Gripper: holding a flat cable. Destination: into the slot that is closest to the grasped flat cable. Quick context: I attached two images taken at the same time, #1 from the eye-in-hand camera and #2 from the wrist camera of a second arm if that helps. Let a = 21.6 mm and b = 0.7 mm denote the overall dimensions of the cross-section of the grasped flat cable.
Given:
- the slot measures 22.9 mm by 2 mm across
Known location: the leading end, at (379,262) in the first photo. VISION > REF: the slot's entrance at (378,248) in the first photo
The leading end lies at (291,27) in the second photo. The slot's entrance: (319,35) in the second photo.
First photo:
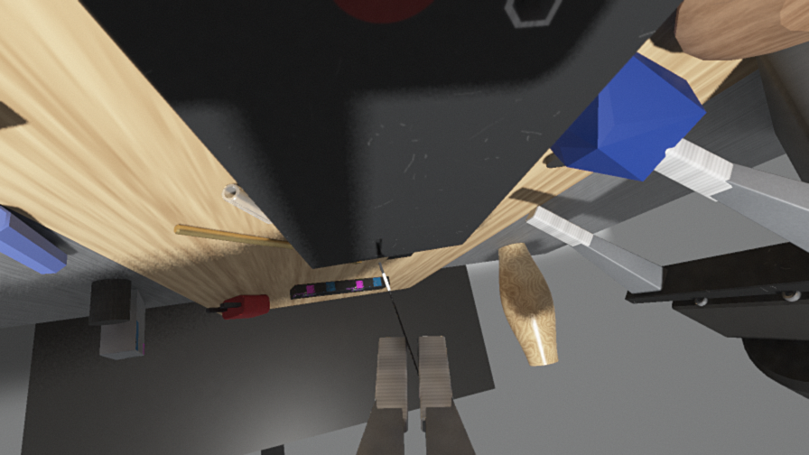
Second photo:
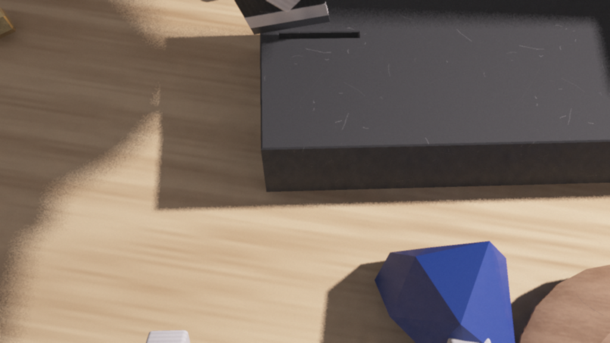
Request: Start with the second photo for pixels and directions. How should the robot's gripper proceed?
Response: Tilt the flat cable's rear end 10° to the right and 11° further from the camera, pivoting on its leading end. Twist it 3° clockwise, as seen from its rear end. Move the flat cable 7.9 mm to the right. Then push it straight in.
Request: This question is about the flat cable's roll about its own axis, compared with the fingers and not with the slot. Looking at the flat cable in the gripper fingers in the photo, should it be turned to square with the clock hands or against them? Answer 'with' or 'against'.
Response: against
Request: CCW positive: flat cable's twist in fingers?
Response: -6°
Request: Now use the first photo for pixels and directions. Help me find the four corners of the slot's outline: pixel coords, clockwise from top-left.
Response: (375,239), (382,238), (381,255), (375,256)
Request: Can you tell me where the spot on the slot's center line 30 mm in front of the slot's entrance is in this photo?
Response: (393,336)
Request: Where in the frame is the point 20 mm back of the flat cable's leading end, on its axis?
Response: (397,314)
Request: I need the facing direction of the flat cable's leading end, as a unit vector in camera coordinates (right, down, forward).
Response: [-0.34, -0.94, 0.07]
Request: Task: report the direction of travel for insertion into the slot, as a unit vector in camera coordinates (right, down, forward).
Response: [-0.18, -0.94, 0.29]
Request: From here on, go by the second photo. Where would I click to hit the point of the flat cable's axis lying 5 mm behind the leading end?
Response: (288,18)
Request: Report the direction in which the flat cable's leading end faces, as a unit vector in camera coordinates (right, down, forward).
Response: [0.16, 0.17, 0.97]
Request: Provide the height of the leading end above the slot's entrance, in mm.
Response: 3.4
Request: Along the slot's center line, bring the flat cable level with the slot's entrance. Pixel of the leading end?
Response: (291,34)
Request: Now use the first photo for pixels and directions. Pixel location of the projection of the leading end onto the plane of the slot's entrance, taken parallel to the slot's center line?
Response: (377,253)
